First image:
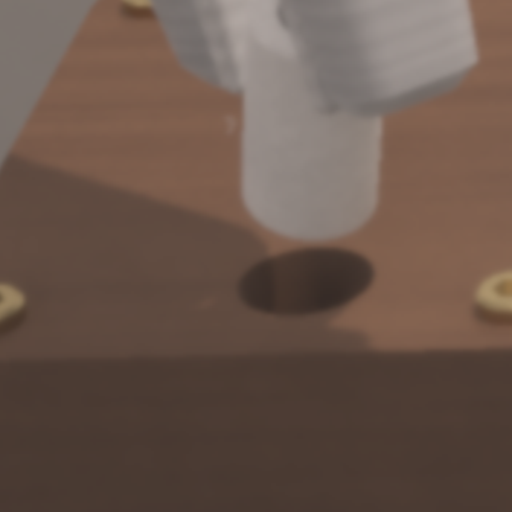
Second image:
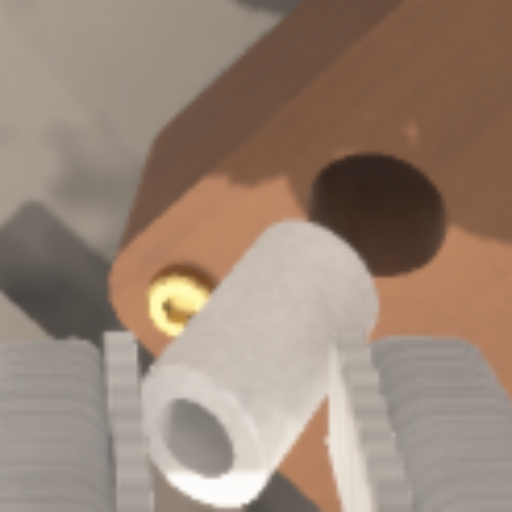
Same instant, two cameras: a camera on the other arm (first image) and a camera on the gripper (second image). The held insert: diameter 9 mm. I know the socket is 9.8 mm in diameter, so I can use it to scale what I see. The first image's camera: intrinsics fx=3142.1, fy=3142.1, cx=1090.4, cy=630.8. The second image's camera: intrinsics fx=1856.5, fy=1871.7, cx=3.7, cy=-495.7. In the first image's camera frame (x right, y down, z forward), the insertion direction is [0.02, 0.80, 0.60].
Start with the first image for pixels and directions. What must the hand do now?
Tilt the held insert's rear end 9° left and 18° away from the camera, pivoting on its tip. Move the held insert 1 mm left and 3 mm away from the camera. Then slide it straight in.
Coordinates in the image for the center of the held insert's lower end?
(310, 193)
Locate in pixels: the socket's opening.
(306, 280)
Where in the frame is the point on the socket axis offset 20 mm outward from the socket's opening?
(255, 24)
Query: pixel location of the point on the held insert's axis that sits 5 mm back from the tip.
(312, 140)
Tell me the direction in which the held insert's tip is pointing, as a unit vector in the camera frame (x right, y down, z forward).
[-0.22, 0.61, 0.76]
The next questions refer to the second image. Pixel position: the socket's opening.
(376, 215)
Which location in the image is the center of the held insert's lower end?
(314, 283)
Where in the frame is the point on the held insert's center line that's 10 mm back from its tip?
(245, 374)
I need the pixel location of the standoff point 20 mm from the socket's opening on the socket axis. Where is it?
(355, 416)
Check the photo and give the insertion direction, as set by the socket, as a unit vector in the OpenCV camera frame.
[0.25, -0.24, 0.94]
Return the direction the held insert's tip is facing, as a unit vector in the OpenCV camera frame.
[0.56, -0.23, 0.79]
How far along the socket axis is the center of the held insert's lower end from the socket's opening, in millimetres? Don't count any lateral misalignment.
8 mm
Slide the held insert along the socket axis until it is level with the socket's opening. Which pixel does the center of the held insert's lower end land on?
(326, 207)
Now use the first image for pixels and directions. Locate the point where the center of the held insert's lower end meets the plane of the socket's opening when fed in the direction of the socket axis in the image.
(330, 299)
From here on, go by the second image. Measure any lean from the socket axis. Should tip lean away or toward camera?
away
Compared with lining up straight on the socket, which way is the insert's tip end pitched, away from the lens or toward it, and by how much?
Toward the lens, 3°
